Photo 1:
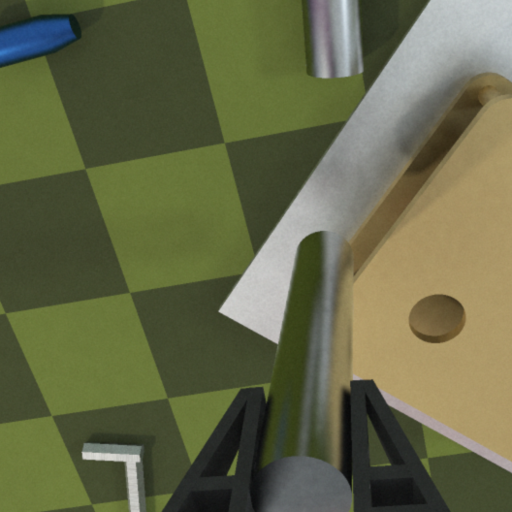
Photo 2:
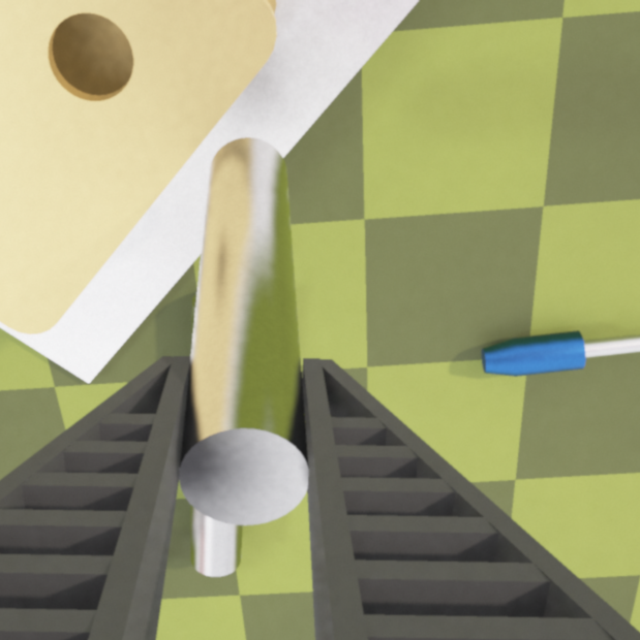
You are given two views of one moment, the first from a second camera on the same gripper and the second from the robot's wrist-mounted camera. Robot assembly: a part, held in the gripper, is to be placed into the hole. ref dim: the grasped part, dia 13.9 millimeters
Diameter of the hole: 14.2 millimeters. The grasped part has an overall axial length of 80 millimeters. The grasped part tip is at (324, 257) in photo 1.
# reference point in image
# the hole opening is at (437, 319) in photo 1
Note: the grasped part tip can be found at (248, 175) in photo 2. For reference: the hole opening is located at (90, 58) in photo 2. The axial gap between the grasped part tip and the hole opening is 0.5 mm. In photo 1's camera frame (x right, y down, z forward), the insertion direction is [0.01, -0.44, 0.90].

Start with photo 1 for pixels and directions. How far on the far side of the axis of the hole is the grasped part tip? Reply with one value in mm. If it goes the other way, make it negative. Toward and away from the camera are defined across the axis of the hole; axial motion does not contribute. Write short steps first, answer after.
Photo 1: leading end at (324, 257), hole at (437, 319)
Photo 2: leading end at (248, 175), hole at (90, 58)
Let g be the gap along the axis, d the offset away from photo 1's camera, and s the offset to the right in photo 1
s ≈ -25.5 mm
In photo 1 it looks -19.9 mm out along the axis: 0.53 g + 0.84 d + 0.11 s = -19.9
In photo 2 it looks -0.2 mm out along the axis: 0.3 g - 0.74 d + 0.6 s = -0.2
Solving: g = 0.1 mm, d = -20.4 mm
So: -20.4
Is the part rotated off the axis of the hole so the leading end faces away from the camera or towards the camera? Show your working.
If it were straight, the part would be seen about 26° from end-on
It's seen about 24° from end-on
Its rear end leans 26 - 24 = 2° towards the camera, so its leading end points away from the camera
So: Away
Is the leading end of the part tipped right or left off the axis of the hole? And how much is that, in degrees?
1 deg right
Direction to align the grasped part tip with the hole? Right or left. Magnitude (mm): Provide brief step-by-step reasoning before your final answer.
Leading end at (324, 257), hole at (437, 319)
Gap along the axis ≈ 0.5 mm
Pushed straight in, it lands at (324, 257)
Its miss has a component of 105.2 px left
Scale that way ≈ 4.13 px/mm
Offset = 105.2 / 4.13 = 25.5 mm
So: 25.5 mm right
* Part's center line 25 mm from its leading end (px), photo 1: (319, 307)
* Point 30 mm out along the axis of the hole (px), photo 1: (454, 393)
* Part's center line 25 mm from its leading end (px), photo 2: (247, 240)
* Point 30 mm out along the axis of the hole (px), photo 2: (54, 113)
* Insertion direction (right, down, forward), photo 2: [0.01, -0.57, 0.82]
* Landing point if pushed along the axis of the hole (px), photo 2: (248, 174)
